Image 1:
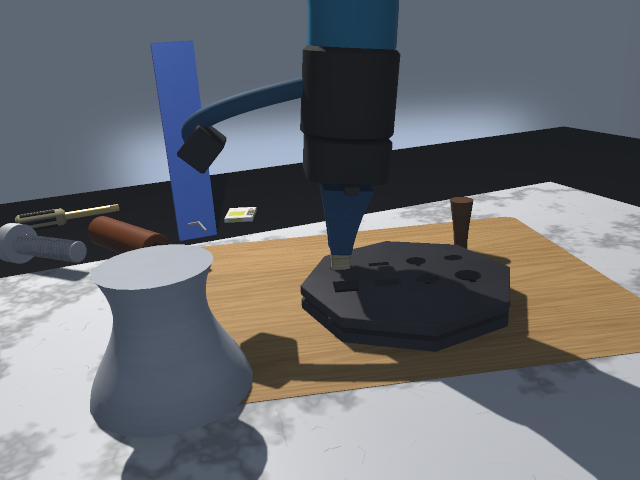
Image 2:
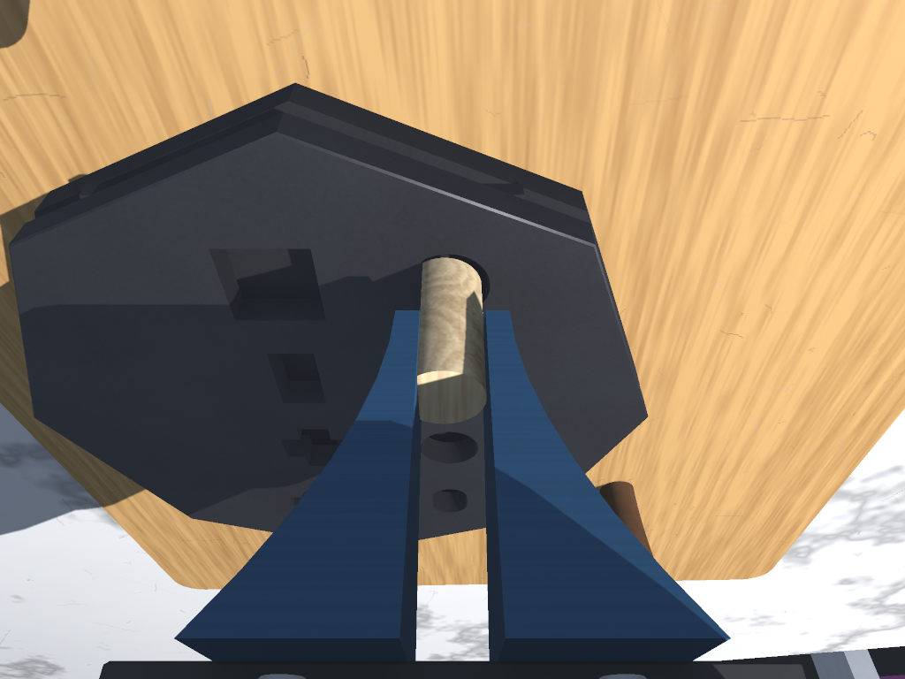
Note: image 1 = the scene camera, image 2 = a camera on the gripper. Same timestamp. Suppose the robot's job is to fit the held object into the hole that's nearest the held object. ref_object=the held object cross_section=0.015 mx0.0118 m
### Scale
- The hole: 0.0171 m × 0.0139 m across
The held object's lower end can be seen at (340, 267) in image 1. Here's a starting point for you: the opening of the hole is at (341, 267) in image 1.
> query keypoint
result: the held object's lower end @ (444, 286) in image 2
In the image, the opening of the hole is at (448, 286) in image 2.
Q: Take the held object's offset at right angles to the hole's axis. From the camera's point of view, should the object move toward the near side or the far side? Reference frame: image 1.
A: Toward the far side.
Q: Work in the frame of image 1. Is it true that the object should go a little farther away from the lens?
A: Yes
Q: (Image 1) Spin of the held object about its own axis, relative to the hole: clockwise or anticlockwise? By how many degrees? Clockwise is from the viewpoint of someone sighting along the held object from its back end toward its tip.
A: 0°
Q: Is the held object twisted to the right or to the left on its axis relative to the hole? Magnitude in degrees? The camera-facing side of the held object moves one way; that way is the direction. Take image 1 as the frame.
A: 0°
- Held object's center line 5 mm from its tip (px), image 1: (340, 261)
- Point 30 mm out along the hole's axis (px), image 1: (339, 231)
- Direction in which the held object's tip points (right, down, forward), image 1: [0.06, 0.94, 0.33]
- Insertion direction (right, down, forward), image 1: [0.06, 0.94, 0.33]
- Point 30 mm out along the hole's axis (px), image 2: (447, 405)
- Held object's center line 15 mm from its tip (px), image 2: (444, 340)
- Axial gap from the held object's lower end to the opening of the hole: 0 mm
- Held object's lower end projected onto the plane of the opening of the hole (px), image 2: (444, 285)
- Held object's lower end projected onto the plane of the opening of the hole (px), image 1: (340, 267)
